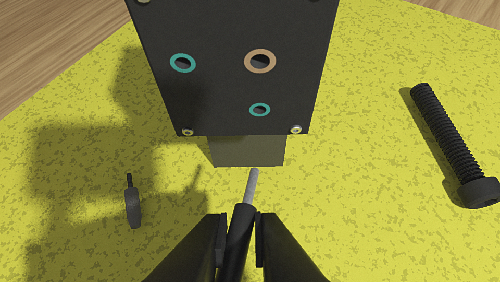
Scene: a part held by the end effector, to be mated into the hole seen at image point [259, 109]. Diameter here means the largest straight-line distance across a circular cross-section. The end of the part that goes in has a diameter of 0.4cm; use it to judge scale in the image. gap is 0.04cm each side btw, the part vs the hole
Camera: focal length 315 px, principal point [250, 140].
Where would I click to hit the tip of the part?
[255, 169]
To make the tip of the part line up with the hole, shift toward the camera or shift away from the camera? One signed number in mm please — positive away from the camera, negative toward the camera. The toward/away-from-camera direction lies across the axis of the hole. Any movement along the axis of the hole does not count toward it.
-30.6
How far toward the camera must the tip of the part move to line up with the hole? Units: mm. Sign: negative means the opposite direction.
30.6
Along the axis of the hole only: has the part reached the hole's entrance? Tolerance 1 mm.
No
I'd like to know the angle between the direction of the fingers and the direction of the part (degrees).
36°
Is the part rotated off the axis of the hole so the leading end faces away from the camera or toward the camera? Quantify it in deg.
Away, 5°
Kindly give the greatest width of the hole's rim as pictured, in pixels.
14 px
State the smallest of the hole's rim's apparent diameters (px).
8 px
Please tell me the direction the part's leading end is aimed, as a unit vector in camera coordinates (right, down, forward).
[0.21, -0.77, 0.60]
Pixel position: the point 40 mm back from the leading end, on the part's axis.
[231, 266]
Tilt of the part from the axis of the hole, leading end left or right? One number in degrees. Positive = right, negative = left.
13
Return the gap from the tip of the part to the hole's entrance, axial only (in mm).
7.0 mm
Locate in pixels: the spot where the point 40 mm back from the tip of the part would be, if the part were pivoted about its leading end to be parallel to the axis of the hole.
[257, 271]
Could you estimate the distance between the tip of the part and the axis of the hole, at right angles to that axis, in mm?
30.6 mm
